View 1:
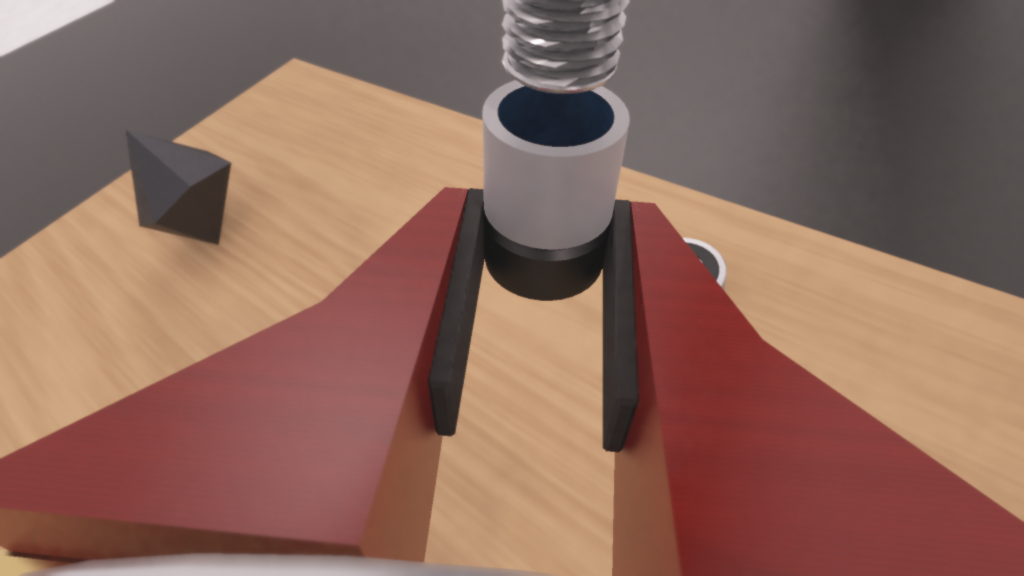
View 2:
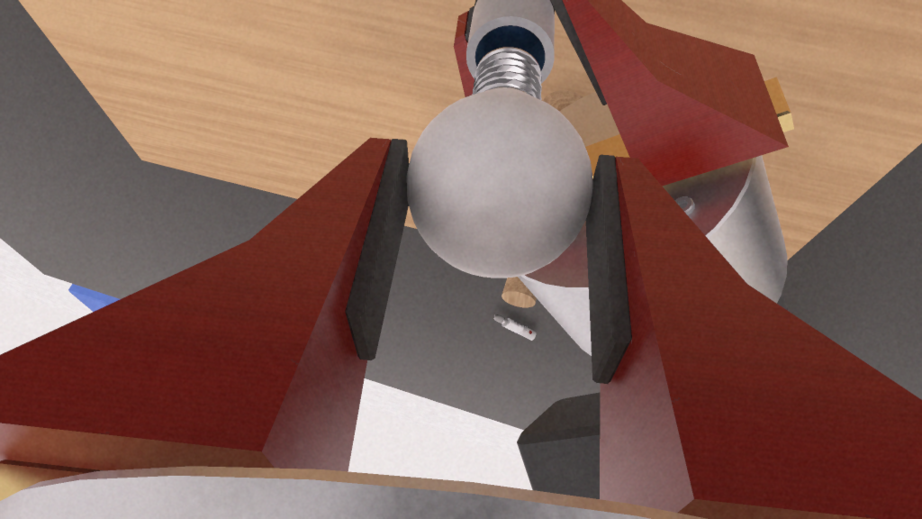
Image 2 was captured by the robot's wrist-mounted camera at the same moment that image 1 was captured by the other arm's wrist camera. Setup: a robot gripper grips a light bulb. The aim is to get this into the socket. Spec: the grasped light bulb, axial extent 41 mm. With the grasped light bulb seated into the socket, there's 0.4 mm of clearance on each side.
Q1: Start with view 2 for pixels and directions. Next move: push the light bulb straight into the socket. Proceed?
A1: Yes. It's lined up and straight, so guide it straight in.
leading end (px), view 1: (559, 65)
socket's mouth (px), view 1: (555, 112)
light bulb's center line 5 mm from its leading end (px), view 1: (563, 17)
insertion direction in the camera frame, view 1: [-0.02, 0.67, 0.74]
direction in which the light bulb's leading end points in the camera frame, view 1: [-0.02, 0.67, 0.74]
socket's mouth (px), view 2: (509, 58)
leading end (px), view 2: (508, 75)
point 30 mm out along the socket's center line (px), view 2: (499, 171)
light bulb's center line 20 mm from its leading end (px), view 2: (501, 151)
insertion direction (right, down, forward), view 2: [0.10, -0.79, 0.61]
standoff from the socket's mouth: 5.4 mm
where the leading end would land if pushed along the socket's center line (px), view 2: (509, 58)
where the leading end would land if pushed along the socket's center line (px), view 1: (555, 112)
